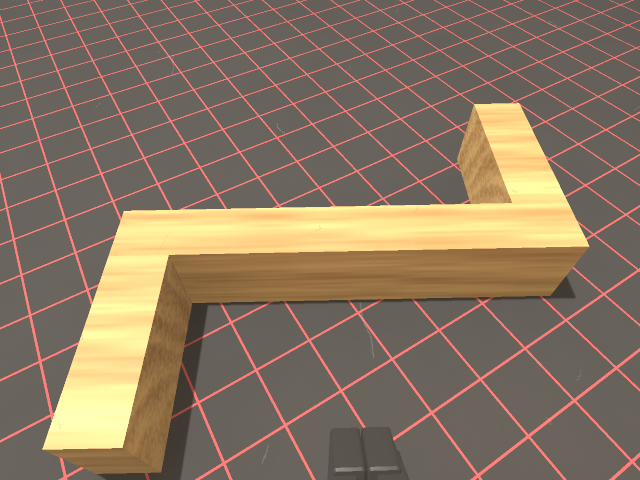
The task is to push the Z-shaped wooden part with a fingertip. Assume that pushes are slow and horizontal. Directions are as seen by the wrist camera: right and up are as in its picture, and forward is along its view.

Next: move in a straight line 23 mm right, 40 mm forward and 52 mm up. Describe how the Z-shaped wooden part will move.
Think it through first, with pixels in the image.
The push goes from [360, 452] to [419, 236].
In the image, it goes mostly up.
The center of mass is at [345, 255].
The push's line passes right of the center of mass.
Pushing up, right of the center of mass, turns it counterclockwise.
Answer: It slides, and turns counterclockwise by about 10° (seen from above).

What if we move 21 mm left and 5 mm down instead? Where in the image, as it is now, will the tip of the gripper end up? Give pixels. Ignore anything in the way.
[271, 475]
